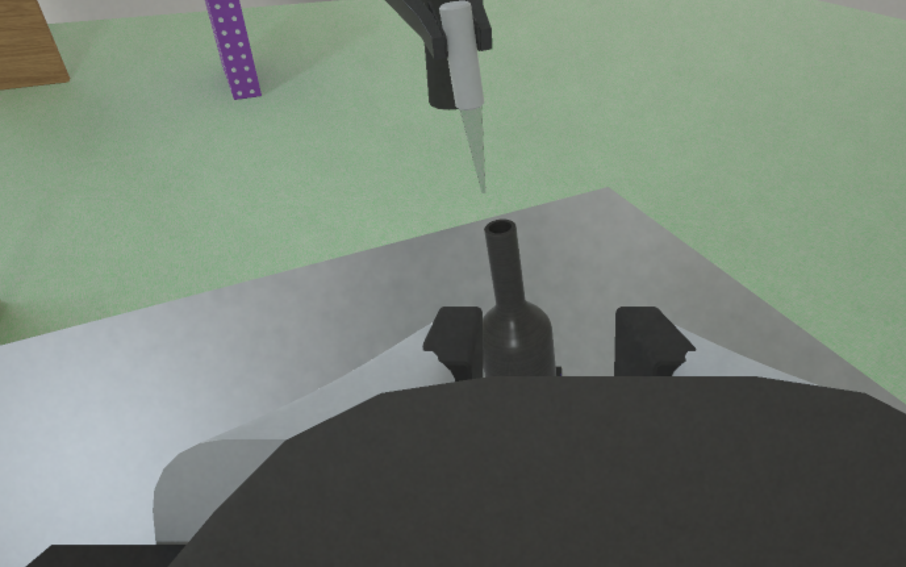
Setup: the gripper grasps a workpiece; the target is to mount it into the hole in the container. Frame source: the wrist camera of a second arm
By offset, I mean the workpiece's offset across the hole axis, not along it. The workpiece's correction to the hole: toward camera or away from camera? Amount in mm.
Toward camera, 20 mm.
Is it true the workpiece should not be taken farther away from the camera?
Yes
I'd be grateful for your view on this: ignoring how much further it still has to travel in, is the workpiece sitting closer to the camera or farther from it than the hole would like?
farther
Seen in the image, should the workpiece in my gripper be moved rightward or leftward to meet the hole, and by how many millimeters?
Rightward, 6 mm
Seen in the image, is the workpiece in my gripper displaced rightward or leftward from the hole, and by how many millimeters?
Leftward, 6 mm
